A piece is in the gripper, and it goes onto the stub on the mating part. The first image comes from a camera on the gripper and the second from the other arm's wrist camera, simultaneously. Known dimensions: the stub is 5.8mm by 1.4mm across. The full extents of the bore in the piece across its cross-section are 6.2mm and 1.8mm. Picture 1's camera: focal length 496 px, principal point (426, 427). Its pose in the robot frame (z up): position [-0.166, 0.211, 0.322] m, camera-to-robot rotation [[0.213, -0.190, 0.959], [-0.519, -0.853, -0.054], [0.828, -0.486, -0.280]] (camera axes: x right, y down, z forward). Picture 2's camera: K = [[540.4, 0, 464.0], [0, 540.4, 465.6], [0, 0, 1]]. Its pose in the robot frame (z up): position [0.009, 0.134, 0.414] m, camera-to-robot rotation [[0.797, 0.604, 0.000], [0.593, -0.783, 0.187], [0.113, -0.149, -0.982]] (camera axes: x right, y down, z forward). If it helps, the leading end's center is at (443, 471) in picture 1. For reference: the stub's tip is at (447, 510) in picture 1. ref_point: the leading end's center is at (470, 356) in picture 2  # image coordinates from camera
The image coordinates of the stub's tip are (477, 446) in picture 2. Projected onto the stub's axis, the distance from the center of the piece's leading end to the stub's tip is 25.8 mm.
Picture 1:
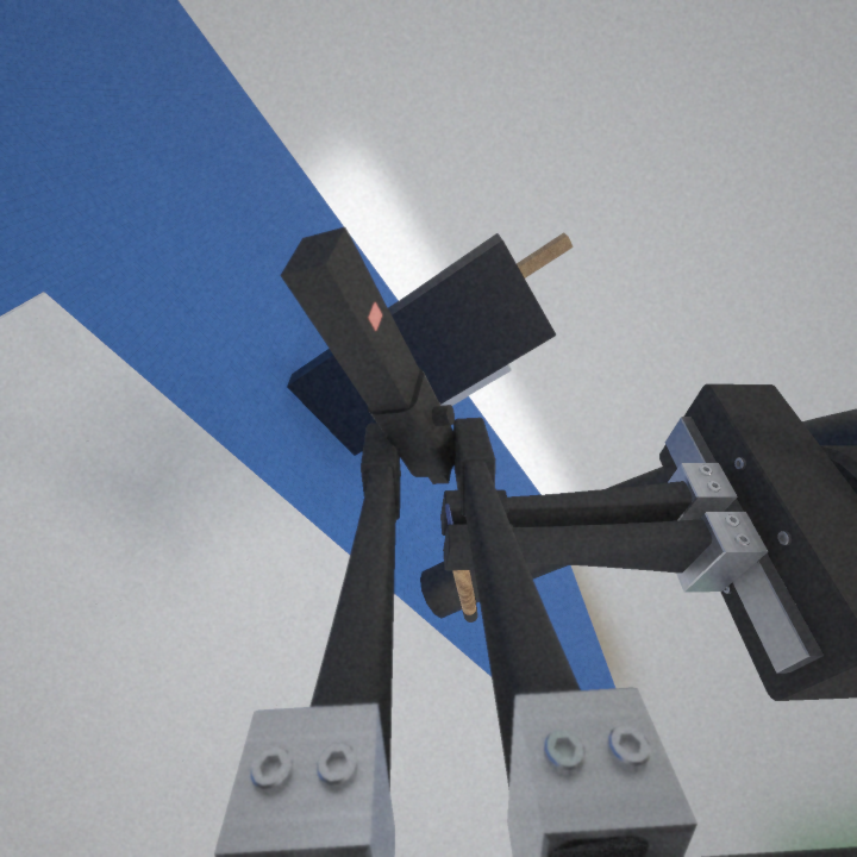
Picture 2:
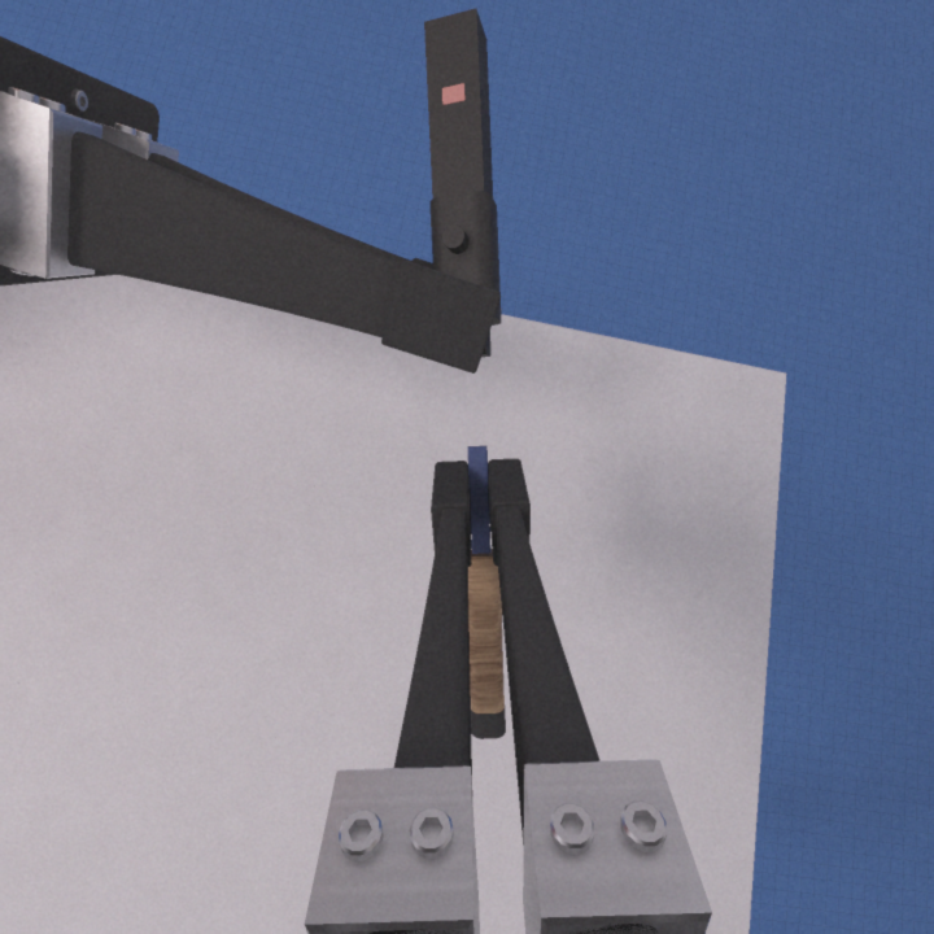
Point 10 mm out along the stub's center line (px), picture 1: (444, 495)
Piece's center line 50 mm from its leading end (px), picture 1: (382, 366)
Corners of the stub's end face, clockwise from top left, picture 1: (445, 504), (448, 503), (450, 516), (446, 517)
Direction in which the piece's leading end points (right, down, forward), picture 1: [0.35, 0.61, 0.71]
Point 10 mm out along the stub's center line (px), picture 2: (475, 412)
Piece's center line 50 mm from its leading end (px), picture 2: (462, 169)
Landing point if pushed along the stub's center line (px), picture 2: (474, 447)
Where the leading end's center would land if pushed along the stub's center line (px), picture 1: (452, 511)

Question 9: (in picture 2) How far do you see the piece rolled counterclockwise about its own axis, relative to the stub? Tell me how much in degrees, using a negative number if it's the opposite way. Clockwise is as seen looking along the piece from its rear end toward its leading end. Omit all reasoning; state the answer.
-15

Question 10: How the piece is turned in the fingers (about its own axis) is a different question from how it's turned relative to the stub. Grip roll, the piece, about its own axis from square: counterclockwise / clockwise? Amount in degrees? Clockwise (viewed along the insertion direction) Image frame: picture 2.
Clockwise, 15°

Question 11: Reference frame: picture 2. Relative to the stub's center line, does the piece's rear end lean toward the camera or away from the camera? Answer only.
Away

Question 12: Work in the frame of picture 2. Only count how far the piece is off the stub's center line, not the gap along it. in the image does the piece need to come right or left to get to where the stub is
right

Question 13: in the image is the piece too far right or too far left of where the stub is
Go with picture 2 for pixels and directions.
too far left

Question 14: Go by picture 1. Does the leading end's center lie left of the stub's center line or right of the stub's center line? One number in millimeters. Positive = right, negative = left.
+1.5

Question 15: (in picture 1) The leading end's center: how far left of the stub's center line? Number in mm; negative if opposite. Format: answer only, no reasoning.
-1.5
